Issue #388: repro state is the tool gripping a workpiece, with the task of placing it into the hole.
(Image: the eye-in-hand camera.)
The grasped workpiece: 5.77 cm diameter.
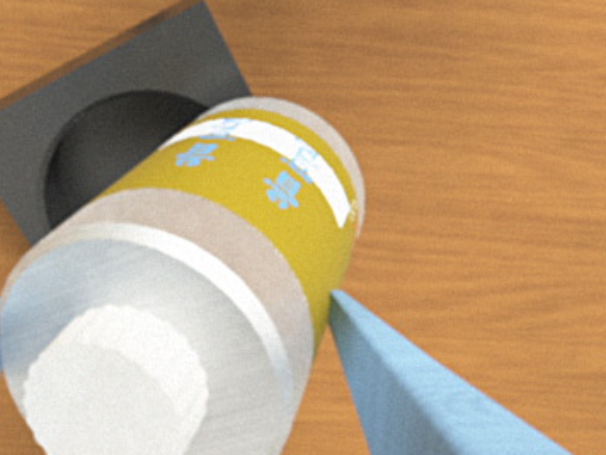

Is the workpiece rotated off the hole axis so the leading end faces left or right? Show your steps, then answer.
Leading end at (264,192)
50 mm back along its center line: (211,266)
If it were straight, that would be at (293,262)
The difference has a component of 80.6 px left
At about 4.37 px/mm, that's 80.6 / 4.37 = 18.4 mm
Its tail end leans asin(18.4 / 50) = 22° that way, so its leading end points right
Final answer: Right
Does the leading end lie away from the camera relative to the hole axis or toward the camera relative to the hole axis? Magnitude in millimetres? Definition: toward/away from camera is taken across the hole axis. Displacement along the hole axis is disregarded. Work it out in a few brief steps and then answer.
Leading end at (264,192), hole at (148,199)
Gap along the axis ≈ 16.8 mm
Pushed straight in, it lands at (258,175)
Its miss has a component of 6.3 px toward the camera
Scale that way ≈ 3.04 px/mm
Offset = 6.3 / 3.04 = 2.1 mm
Final answer: Toward, 2.1 mm
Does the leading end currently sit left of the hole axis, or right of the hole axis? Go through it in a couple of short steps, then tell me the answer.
Leading end at (264,192), hole at (148,199)
Gap along the axis ≈ 16.8 mm
Pushed straight in, it lands at (258,175)
Its miss has a component of 112.1 px right
Scale that way ≈ 3.2 px/mm
Offset = 112.1 / 3.2 = 35.0 mm
Final answer: Right
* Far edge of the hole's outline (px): (165,293)
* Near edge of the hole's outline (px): (129,97)
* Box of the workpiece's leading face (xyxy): [179, 102, 358, 276]
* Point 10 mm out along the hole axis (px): (147,210)
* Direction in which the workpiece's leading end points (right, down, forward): [0.33, -0.32, 0.89]
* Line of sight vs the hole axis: 19°
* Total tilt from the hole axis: 22°
